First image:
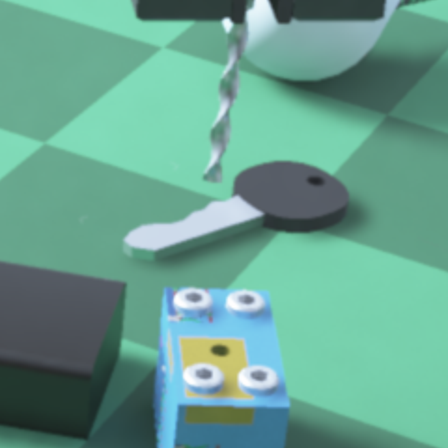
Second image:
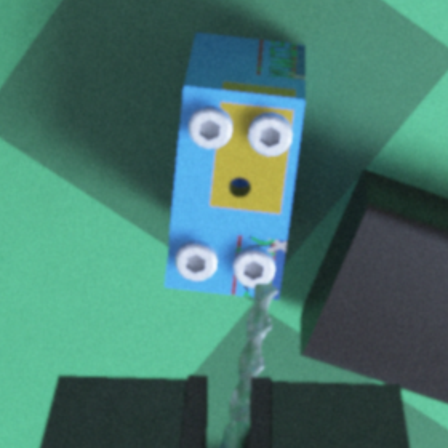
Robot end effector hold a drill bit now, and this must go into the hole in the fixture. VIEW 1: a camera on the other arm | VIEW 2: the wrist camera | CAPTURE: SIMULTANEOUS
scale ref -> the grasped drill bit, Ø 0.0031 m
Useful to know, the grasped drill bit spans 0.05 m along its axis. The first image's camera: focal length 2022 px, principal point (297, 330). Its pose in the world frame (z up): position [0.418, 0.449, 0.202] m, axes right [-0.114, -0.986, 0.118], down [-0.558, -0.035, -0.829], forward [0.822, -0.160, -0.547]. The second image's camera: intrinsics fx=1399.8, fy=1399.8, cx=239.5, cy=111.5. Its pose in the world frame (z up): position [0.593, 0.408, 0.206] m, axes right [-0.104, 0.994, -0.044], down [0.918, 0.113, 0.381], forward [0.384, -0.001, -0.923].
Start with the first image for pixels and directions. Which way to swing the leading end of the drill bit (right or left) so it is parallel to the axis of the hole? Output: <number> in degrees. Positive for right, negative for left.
3.5
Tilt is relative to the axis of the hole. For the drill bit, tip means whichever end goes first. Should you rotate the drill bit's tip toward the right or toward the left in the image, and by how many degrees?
Toward the right, 3.5°
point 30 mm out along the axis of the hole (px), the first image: (239, 185)
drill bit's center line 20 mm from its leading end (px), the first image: (234, 55)
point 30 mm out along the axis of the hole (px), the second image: (229, 290)
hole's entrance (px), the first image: (220, 350)
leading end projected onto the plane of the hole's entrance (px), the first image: (192, 356)
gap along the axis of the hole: 31.8 mm
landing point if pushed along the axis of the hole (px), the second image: (272, 178)
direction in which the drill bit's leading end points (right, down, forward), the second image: [0.12, -0.44, 0.89]
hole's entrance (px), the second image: (239, 187)
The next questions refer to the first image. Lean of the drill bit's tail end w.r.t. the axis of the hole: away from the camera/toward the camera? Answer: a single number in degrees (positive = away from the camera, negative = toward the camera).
4.8
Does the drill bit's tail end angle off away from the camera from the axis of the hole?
yes
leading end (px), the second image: (266, 288)
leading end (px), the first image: (212, 180)
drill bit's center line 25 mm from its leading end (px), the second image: (241, 416)
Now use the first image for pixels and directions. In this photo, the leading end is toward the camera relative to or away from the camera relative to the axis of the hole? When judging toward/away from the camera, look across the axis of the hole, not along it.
toward
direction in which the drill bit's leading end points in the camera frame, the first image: [-0.18, 0.86, 0.47]
